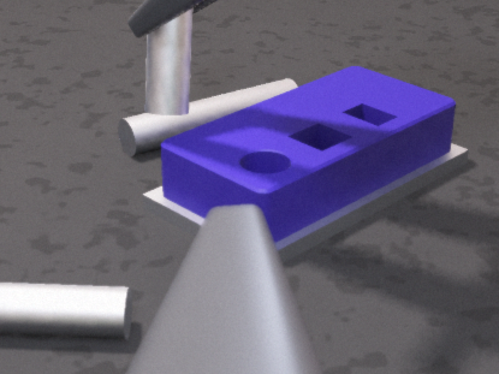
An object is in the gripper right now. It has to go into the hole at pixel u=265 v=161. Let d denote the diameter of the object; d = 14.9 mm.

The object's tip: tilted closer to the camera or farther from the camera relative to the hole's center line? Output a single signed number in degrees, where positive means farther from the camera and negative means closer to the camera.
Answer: -14
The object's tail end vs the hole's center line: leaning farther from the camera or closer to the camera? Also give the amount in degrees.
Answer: Farther, 14°
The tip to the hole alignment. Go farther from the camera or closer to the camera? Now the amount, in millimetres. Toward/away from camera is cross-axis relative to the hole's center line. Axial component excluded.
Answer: Closer, 21.6 mm
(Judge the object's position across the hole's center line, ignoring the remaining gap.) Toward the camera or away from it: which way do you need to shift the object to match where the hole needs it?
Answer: Toward
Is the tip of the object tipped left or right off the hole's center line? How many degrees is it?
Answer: Left, 3°
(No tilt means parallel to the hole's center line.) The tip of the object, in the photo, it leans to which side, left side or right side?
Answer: left
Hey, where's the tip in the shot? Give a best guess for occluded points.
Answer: (167, 111)
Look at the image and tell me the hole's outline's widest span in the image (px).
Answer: 51 px
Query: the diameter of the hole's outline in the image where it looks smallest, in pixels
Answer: 23 px
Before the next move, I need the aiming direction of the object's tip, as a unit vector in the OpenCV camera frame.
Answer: [-0.05, 0.96, 0.26]
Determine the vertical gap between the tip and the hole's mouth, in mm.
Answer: 8.2 mm
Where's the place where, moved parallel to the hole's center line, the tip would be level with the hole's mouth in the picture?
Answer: (167, 133)
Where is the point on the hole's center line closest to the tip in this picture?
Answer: (265, 138)
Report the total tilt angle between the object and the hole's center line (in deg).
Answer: 15°
